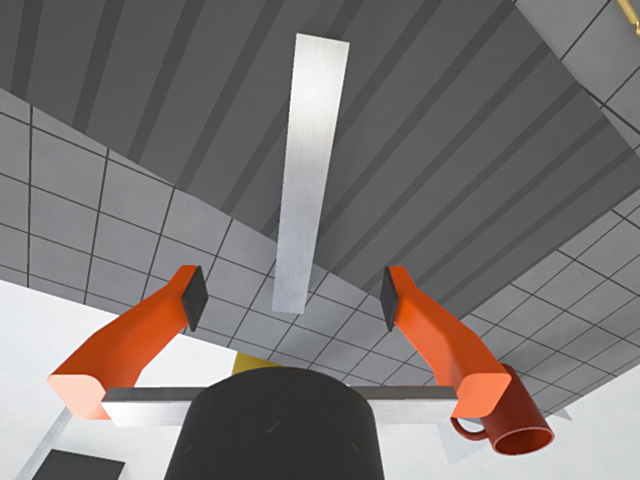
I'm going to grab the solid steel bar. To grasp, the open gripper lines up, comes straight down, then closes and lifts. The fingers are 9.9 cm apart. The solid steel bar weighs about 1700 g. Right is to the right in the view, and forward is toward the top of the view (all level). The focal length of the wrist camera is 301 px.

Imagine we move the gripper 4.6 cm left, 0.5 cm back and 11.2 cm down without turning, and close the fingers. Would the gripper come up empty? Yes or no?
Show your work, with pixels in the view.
Open fingertips: [192, 203] and [305, 204]
Their height above the table: 1.4 cm
Way in: a finger hits the solid steel bar at [305, 222].
Answer: Yes
